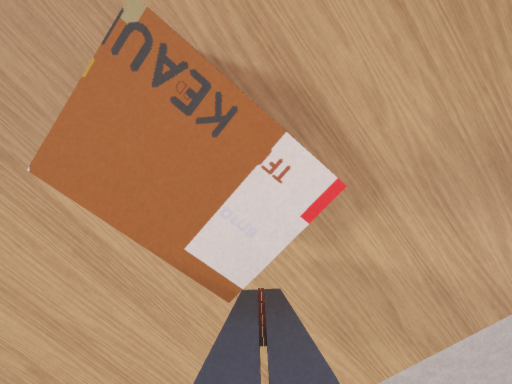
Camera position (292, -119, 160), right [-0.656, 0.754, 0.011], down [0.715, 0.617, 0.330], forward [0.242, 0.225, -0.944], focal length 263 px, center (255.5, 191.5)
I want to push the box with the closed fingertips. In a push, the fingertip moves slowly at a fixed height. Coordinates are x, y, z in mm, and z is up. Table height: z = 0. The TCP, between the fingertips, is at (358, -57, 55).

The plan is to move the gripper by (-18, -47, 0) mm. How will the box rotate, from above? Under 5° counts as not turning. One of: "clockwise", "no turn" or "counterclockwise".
clockwise
